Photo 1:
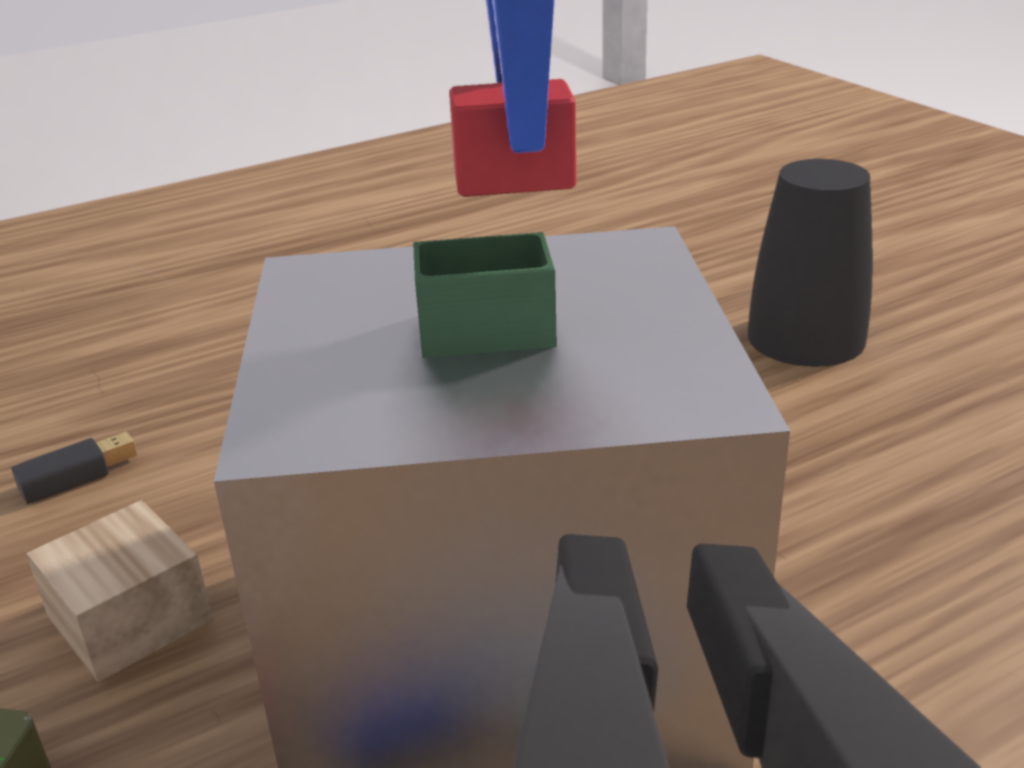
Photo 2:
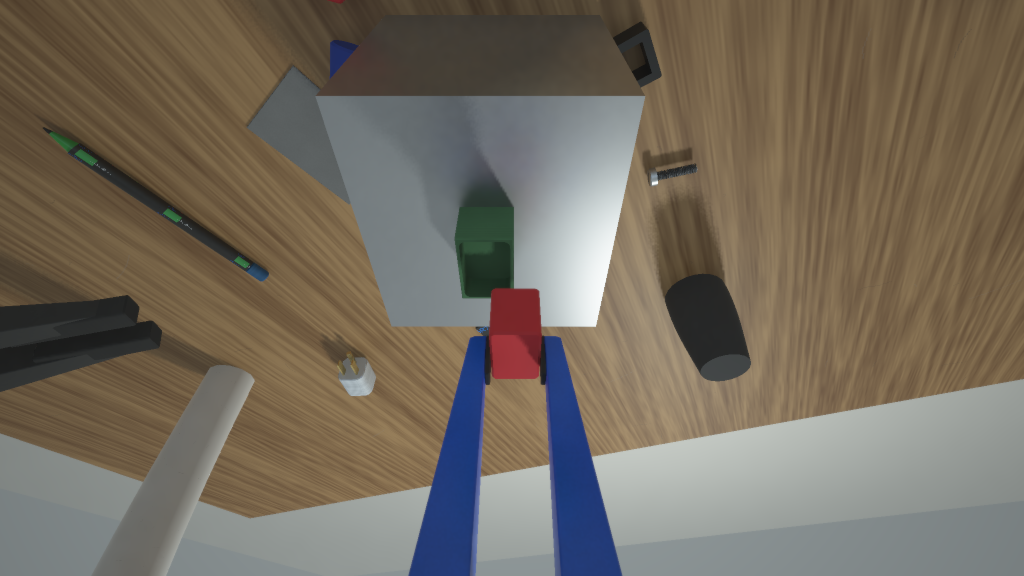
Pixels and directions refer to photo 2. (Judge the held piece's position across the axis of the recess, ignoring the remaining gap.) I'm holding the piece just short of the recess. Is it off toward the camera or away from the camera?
It's off away from the camera.
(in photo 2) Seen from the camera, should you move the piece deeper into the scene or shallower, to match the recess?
Shallower
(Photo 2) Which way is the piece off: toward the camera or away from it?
Away from the camera, 8.7 mm.
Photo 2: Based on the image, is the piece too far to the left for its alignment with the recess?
No
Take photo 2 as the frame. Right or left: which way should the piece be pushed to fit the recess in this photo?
It should be pushed to the left.
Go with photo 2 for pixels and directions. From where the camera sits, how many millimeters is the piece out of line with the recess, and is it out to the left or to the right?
11.8 mm, to the right
